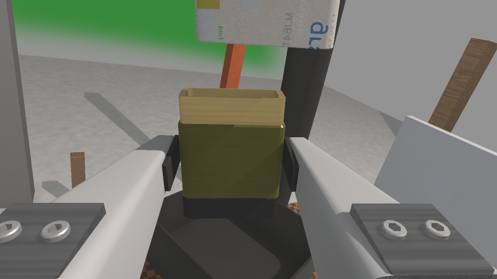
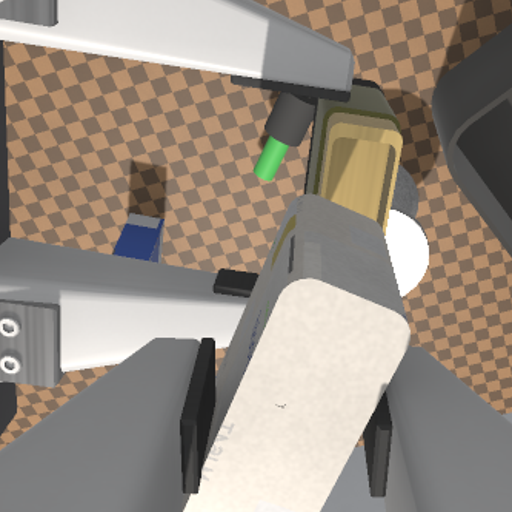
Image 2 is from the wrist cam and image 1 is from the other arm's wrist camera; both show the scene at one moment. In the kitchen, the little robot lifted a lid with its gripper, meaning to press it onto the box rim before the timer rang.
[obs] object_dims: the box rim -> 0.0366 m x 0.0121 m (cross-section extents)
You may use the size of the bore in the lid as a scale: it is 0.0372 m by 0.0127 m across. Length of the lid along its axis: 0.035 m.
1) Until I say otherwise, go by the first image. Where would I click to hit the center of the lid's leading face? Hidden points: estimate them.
(264, 42)
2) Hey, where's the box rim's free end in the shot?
(232, 92)
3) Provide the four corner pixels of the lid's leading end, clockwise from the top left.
(193, 41), (210, 37), (331, 43), (333, 50)
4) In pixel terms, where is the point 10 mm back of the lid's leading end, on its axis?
(266, 6)
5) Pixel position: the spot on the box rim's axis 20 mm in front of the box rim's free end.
(233, 33)
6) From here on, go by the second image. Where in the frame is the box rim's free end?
(350, 234)
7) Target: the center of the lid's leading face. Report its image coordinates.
(292, 321)
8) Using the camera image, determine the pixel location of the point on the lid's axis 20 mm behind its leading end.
(289, 382)
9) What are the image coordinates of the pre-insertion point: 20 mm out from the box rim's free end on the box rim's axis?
(357, 276)
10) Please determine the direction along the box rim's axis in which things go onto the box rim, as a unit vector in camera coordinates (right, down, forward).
[-0.05, -0.45, 0.89]
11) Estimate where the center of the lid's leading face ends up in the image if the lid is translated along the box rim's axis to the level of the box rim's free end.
(293, 278)
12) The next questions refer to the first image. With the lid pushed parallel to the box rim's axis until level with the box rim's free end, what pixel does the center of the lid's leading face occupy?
(261, 100)
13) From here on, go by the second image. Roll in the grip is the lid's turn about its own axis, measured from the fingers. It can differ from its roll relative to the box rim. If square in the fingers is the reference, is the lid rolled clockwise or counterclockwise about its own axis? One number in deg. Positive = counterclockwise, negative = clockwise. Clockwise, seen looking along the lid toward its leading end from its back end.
-21
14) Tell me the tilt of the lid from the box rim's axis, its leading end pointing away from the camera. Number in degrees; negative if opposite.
+1
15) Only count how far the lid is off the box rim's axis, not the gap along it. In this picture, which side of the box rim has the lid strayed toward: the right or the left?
It has strayed toward the left.
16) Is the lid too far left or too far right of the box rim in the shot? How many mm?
Left, 10.4 mm
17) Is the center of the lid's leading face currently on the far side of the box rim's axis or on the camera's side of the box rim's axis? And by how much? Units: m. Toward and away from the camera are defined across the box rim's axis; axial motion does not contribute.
0.0075 m to the far side
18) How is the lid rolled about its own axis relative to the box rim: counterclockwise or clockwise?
clockwise
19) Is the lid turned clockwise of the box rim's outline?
Yes.
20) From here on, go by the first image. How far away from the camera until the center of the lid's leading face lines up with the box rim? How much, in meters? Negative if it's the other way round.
+0.0082
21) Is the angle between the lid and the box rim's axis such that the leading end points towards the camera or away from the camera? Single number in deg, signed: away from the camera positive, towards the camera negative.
+1
